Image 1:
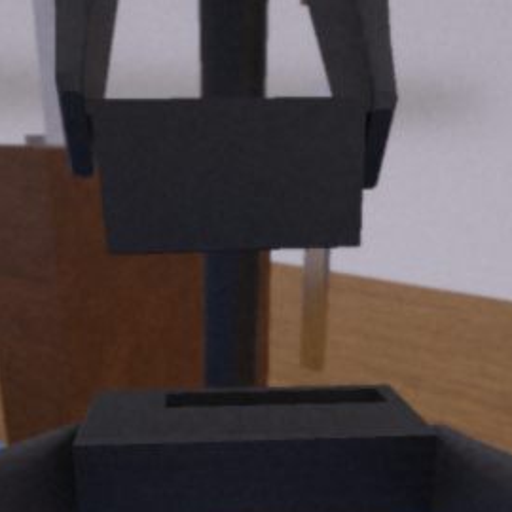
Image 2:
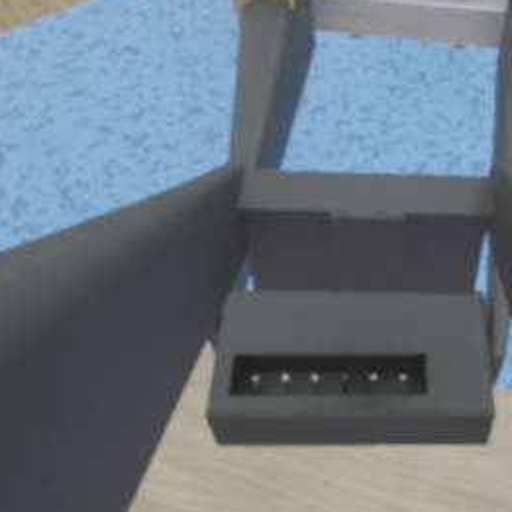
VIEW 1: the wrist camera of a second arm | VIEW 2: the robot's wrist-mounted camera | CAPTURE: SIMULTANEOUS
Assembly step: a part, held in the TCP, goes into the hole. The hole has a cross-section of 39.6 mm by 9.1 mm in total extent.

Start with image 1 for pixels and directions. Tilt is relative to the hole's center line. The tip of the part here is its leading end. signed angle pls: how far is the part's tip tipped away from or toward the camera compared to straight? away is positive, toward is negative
+5°

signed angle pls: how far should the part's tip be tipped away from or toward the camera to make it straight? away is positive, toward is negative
-5°

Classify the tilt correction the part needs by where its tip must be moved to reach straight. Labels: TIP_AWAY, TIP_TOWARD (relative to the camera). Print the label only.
TIP_TOWARD

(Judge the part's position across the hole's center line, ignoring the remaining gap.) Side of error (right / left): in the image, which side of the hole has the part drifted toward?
Left

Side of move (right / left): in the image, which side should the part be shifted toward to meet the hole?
Right

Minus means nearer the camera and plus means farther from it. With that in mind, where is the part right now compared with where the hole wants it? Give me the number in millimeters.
-6.8 mm

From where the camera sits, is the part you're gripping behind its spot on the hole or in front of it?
In front

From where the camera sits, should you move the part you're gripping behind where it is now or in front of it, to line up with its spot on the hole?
Behind
